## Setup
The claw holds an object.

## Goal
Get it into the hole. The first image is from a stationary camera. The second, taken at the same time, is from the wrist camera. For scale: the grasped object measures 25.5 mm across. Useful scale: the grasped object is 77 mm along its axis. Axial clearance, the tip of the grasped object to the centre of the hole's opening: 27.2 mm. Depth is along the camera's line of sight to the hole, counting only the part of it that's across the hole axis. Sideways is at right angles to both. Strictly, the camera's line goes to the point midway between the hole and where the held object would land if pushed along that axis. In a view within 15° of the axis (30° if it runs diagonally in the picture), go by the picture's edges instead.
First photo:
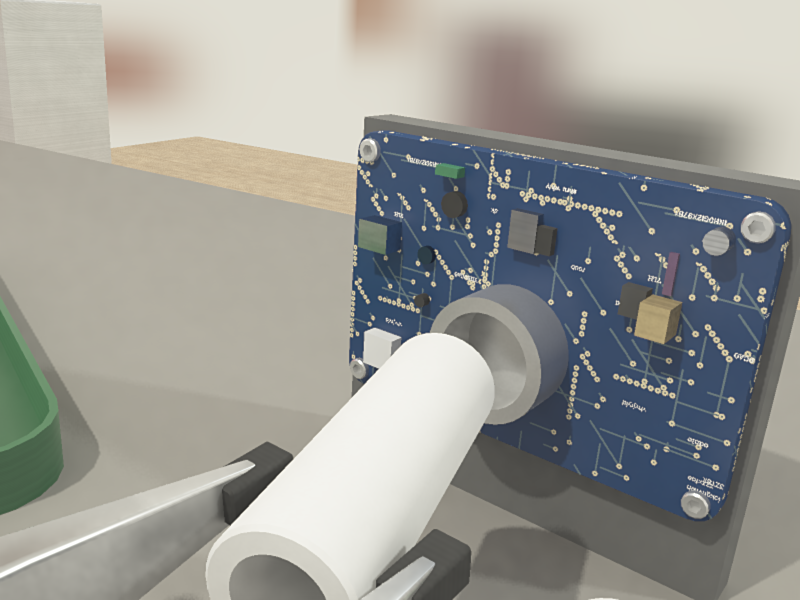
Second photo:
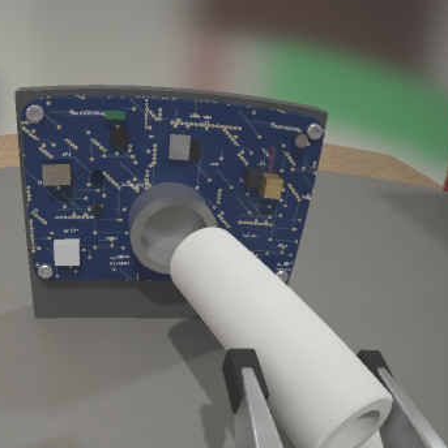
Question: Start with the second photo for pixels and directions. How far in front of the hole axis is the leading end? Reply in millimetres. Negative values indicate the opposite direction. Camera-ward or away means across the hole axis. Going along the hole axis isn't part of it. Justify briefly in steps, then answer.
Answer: The second photo: leading end at (204, 261), hole at (175, 236)
The first photo: leading end at (440, 385), hole at (481, 361)
Let g be the gap along the axis, d the offset away from the second photo's camera, and s the offset to the right in the second photo
s ≈ 7.0 mm
In the second photo it looks 10.7 mm out along the axis: 0.47 g + 0.88 d - 0.04 s = 10.7
In the first photo it looks 0.1 mm across the axis (down is positive): 0.95 d + 0.31 s = 0.1
Solving: g = 27.4 mm, d = -2.2 mm
Answer: 2.2
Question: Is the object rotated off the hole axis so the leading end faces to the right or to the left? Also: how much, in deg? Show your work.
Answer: Leading end at (204, 261)
50 mm back along its center line: (292, 359)
If it were straight, that would be at (242, 363)
The difference has a component of 51.8 px to the right
At about 3.85 px/mm, that's 51.8 / 3.85 = 13.5 mm
Its rear end leans asin(13.5 / 50) = 16° that way, so its leading end points to the left
Answer: 16 degrees left
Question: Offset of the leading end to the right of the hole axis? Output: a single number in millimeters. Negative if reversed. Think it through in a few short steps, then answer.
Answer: Leading end at (204, 261), hole at (175, 236)
Gap along the axis ≈ 27.2 mm
Pushed straight in, it lands at (190, 226)
Its miss has a component of 17.8 px to the right
Scale that way ≈ 2.56 px/mm
Offset = 17.8 / 2.56 = 7.0 mm
Answer: 7.0
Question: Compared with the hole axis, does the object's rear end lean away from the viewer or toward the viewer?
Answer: Away
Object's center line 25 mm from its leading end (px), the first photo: (402, 435)
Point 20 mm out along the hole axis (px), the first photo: (437, 385)
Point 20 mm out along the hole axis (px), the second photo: (183, 262)
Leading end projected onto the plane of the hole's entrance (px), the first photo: (501, 351)
